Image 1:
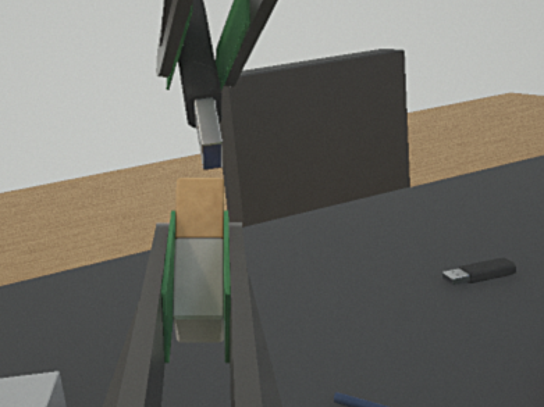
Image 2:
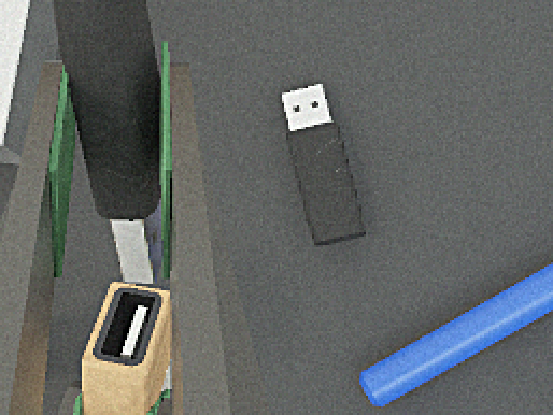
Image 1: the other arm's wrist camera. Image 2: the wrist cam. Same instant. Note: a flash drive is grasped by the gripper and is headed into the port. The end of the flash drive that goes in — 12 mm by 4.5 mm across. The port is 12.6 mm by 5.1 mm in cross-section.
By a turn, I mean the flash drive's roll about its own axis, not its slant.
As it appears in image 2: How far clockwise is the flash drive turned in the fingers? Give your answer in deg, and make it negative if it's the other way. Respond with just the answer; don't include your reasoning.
14.1
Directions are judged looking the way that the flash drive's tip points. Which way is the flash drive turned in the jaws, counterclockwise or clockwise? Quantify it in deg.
clockwise, 14.1 degrees
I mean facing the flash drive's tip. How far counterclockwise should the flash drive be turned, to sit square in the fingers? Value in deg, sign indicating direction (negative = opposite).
-14.1
